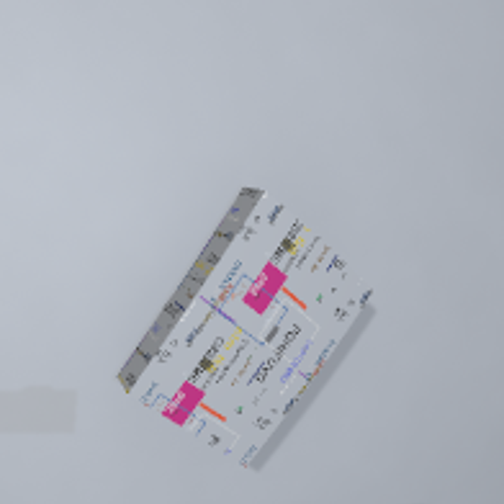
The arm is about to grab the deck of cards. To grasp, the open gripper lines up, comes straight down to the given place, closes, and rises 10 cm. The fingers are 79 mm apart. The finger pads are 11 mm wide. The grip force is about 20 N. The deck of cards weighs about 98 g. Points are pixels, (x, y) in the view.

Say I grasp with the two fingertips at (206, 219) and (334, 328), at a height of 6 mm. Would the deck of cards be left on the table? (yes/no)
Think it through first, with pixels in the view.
Way in: clear.
The fingers overlap it by 13 mm from their tips.
Width at the pads: 67 mm
Once gripped, the pads press on it head-on.
Weight: about 98 g
Center of mass: (249, 331), 26 mm horizontally from the middle of where it's gripped
The pads can hold that.
Answer: no
